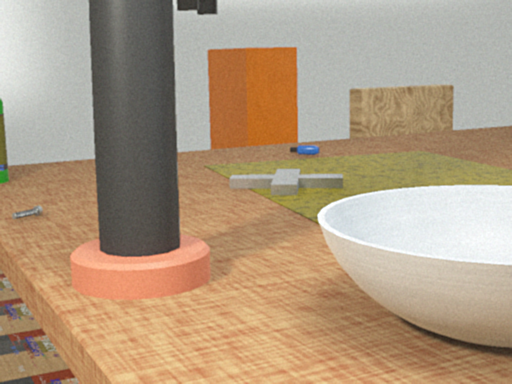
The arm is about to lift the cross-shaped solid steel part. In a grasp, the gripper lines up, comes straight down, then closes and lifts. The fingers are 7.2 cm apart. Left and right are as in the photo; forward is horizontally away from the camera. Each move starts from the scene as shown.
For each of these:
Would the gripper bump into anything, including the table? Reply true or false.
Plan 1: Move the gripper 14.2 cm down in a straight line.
false
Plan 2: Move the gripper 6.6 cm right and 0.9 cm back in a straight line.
false
